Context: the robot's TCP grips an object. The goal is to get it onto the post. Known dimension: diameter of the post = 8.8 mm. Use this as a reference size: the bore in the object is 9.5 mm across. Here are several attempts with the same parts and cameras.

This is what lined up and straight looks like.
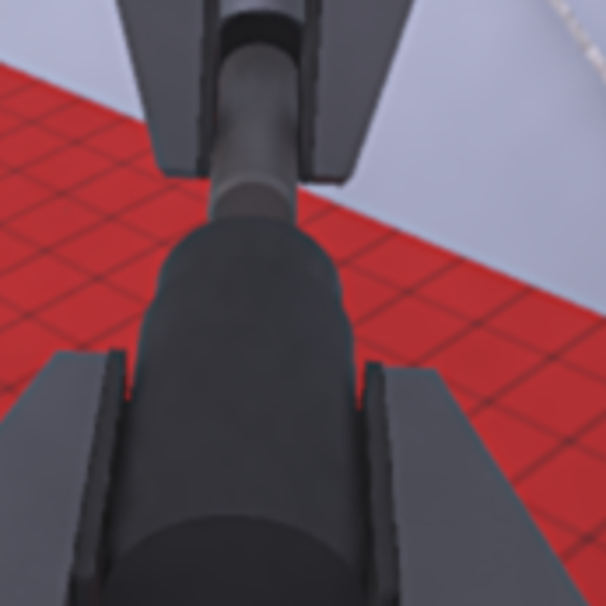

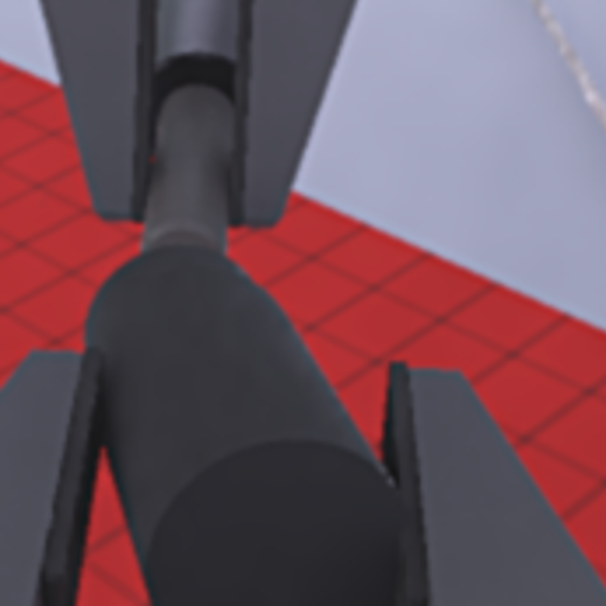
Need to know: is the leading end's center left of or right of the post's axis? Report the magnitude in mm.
0.1 mm right

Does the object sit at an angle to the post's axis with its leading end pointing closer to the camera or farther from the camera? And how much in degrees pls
14 degrees farther

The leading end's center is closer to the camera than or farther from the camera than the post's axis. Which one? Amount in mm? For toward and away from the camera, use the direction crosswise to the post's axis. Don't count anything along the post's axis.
4.9 mm closer

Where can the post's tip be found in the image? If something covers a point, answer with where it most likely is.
[182, 262]

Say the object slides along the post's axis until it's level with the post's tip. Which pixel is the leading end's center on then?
[187, 220]

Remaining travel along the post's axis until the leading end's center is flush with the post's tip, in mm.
19.2 mm

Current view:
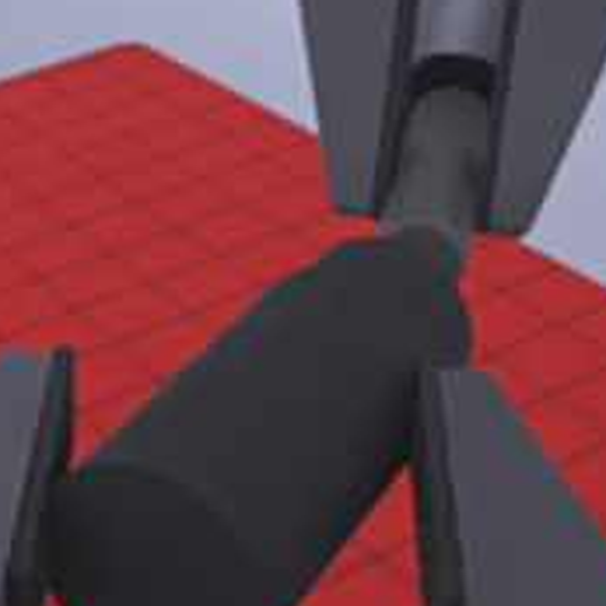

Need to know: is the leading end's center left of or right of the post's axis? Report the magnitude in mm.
1.7 mm left

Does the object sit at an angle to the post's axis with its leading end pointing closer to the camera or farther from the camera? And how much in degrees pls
0 degrees

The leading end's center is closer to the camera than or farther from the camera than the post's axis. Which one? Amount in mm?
0.6 mm farther

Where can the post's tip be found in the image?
[419, 261]

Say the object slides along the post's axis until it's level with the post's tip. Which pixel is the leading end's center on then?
[400, 262]

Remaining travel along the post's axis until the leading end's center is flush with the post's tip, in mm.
10.8 mm

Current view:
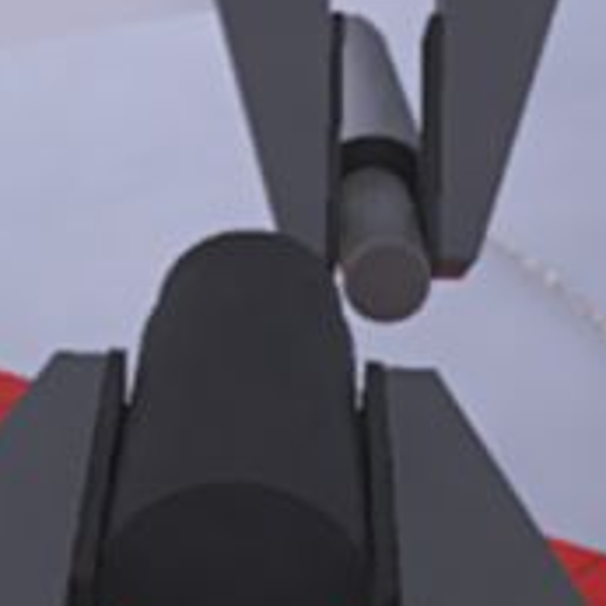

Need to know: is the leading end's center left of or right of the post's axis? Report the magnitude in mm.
12.9 mm left

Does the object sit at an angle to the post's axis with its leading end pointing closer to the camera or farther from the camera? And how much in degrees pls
10 degrees closer

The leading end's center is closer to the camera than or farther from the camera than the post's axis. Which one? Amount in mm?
2.6 mm closer

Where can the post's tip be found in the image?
[387, 282]

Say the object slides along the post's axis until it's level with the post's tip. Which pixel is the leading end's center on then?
[252, 266]

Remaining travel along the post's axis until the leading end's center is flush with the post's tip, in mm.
14.7 mm

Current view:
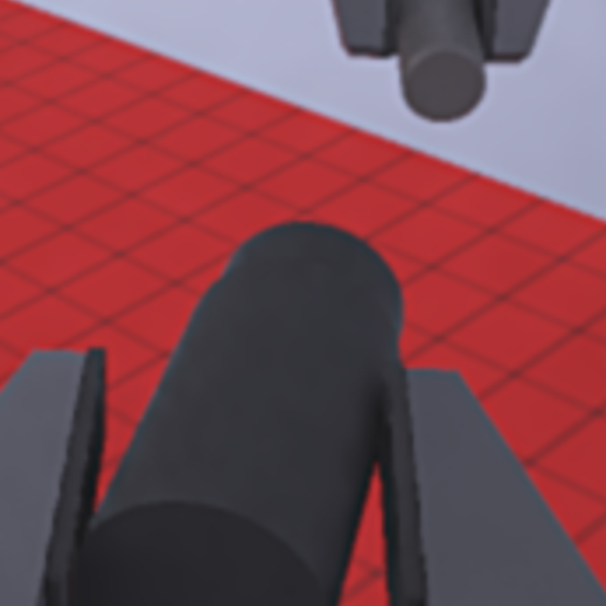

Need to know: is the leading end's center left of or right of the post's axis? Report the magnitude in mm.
14.1 mm left

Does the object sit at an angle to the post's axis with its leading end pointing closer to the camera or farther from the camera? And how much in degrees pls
3 degrees farther

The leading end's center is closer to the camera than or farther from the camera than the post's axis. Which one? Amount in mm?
5.2 mm farther

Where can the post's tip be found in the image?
[444, 86]

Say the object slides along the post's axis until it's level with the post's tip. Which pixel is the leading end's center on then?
[310, 145]

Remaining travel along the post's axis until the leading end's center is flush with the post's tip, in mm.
30.6 mm

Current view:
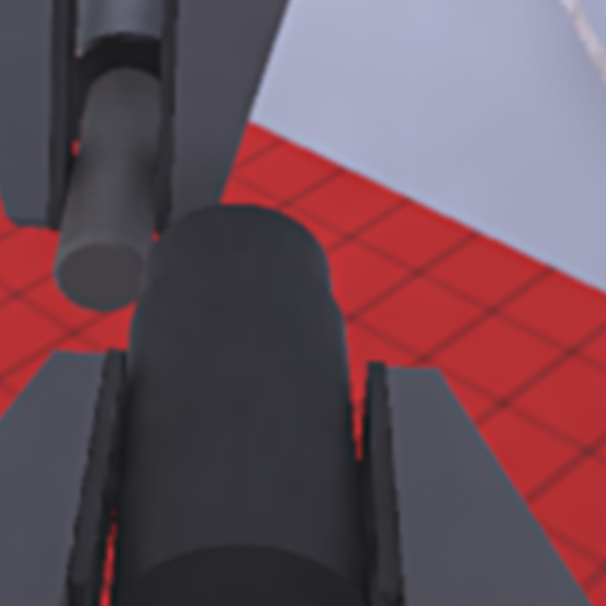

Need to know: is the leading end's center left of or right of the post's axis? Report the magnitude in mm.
12.2 mm right

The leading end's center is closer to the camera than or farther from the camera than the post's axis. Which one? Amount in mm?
4.2 mm closer

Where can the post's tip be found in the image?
[100, 278]

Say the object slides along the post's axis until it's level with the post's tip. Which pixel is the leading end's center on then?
[238, 256]

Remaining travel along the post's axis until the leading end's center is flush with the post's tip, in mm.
3.4 mm

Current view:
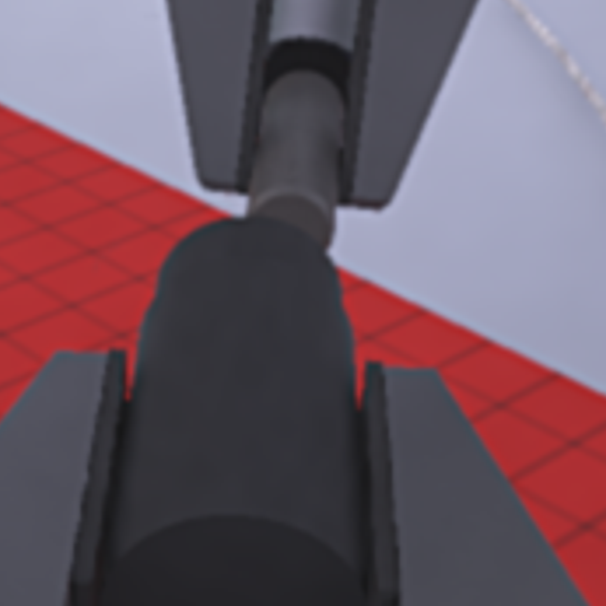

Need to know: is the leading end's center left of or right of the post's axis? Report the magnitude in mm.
2.9 mm left

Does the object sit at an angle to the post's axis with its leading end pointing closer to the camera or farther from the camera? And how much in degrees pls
3 degrees closer

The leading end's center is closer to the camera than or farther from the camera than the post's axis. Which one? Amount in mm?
0.7 mm farther

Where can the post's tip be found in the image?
[289, 230]

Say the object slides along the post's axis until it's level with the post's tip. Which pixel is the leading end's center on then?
[258, 233]

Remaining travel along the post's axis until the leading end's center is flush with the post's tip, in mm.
12.4 mm
